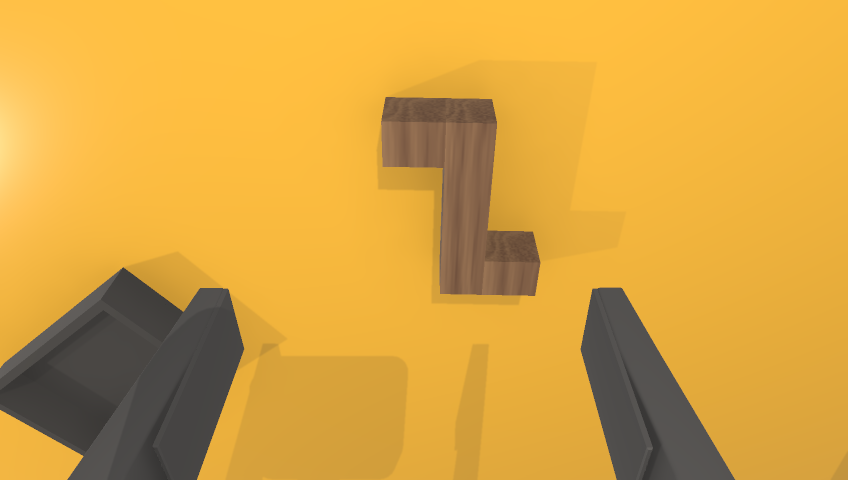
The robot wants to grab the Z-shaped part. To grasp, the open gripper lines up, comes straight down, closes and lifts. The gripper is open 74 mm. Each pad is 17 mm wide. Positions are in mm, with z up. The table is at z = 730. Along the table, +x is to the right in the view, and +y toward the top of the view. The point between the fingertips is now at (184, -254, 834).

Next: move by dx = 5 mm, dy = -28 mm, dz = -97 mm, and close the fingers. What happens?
It's held firmly, and lifts cleanly.

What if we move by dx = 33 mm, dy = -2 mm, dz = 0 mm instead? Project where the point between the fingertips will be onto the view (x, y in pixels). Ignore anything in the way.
(563, 328)
